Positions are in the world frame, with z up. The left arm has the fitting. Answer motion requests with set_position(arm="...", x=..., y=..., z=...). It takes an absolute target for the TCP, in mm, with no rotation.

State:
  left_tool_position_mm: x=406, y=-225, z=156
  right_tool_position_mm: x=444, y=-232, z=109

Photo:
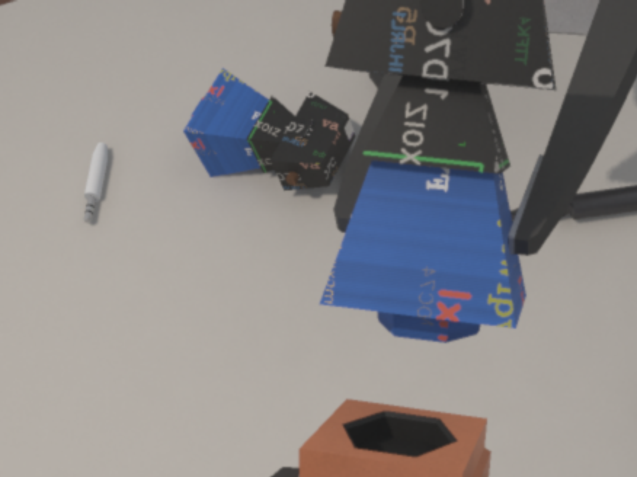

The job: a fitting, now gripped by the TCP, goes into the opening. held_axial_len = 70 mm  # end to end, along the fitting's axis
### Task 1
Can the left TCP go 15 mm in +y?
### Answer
set_position(arm="left", x=406, y=-210, z=156)
